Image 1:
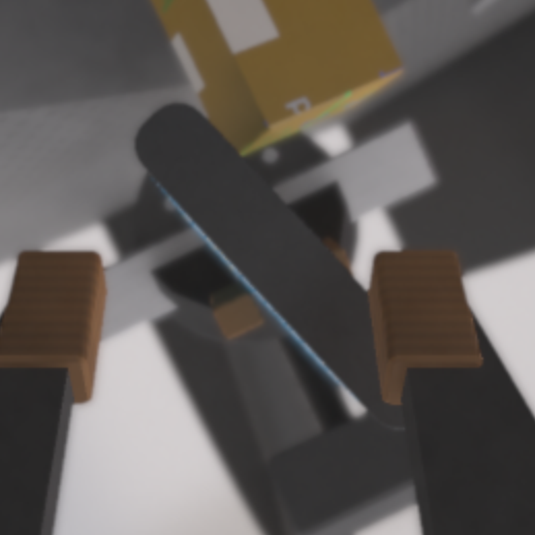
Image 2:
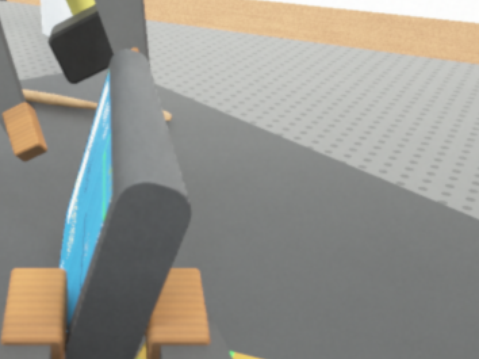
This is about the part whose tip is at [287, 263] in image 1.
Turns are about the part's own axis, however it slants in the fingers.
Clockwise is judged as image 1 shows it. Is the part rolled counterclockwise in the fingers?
Yes
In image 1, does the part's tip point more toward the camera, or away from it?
Toward
